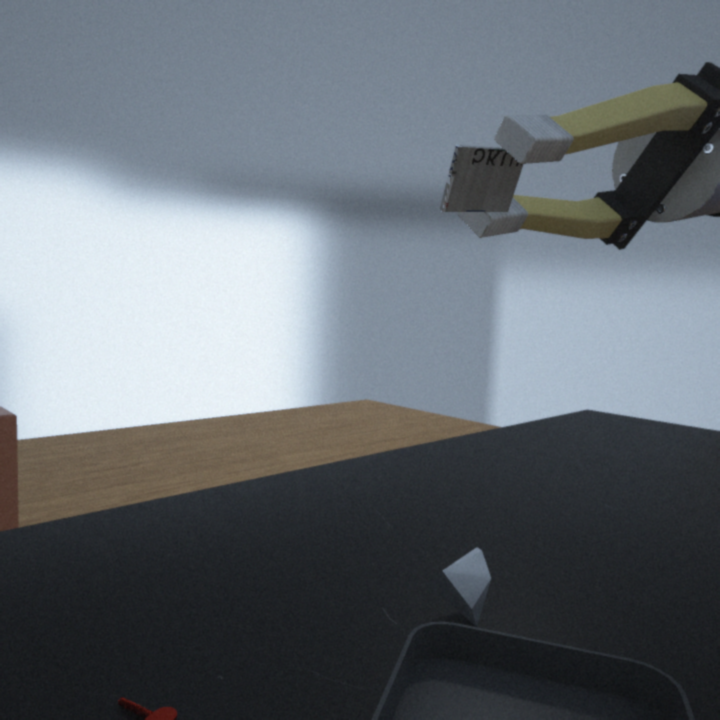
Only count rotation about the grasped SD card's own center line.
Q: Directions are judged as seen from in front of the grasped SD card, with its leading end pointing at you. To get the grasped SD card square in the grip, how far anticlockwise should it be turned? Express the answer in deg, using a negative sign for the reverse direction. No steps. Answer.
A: -15

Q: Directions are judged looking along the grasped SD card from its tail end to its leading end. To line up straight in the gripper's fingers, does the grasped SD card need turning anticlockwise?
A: Yes

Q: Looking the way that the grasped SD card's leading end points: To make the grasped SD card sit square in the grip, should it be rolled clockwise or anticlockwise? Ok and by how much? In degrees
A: Anticlockwise, 15 degrees

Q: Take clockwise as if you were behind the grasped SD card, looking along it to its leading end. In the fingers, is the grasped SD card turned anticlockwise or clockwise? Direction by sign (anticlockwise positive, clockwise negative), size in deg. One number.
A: -15
